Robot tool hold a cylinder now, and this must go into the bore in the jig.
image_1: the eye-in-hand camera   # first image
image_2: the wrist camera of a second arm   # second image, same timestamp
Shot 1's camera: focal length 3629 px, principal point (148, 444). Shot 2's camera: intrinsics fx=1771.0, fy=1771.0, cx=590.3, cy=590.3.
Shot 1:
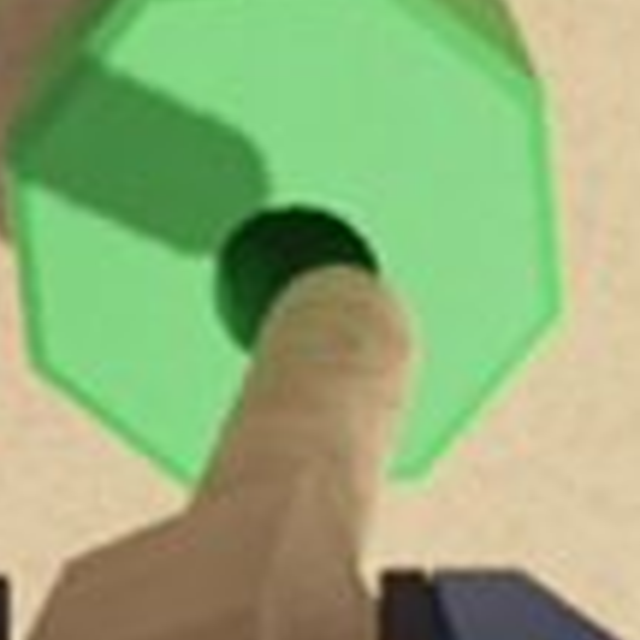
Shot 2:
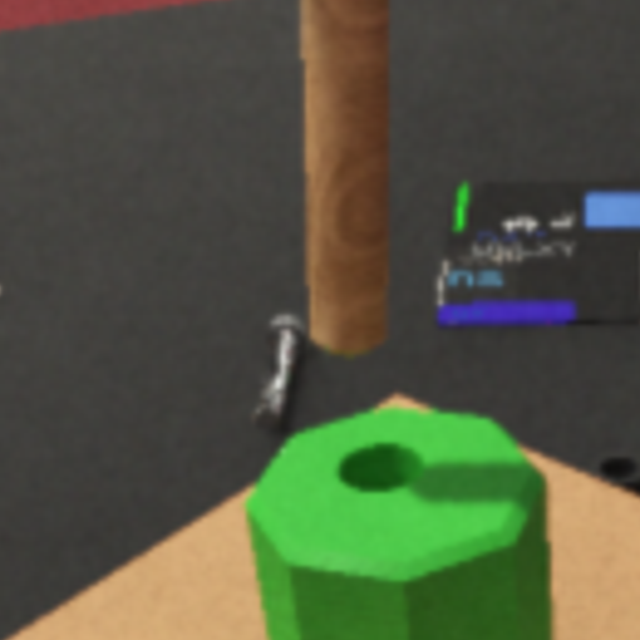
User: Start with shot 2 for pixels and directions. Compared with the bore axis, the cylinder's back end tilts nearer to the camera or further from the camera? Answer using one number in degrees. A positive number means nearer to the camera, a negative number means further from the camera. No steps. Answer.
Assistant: -1
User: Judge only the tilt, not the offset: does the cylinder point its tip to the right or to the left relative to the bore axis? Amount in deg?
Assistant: left, 6°
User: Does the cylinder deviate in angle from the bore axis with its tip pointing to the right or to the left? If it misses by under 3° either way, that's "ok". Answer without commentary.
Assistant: left
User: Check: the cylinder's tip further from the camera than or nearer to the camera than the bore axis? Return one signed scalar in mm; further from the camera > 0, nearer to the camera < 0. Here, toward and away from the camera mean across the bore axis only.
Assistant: -2.0
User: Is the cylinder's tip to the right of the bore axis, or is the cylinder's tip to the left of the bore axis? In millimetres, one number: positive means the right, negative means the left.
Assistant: -2.0
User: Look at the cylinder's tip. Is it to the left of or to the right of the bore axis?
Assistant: left
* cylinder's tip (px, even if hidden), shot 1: (342, 337)
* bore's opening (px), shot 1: (296, 287)
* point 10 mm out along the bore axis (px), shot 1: (297, 326)
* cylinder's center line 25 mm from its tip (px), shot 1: (301, 457)
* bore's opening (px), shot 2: (380, 467)
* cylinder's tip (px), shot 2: (348, 343)
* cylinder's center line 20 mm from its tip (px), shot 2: (347, 174)
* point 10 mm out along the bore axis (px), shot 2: (372, 396)
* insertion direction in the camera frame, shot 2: [0.02, 0.79, 0.62]
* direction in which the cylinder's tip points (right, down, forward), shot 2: [-0.07, 0.81, 0.58]
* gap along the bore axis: 18.4 mm
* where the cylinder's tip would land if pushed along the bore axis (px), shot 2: (365, 478)
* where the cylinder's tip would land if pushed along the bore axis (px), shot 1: (337, 264)
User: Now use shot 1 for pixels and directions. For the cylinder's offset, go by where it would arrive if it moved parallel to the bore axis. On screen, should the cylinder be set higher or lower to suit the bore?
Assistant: lower
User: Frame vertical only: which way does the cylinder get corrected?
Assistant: Toward the bottom
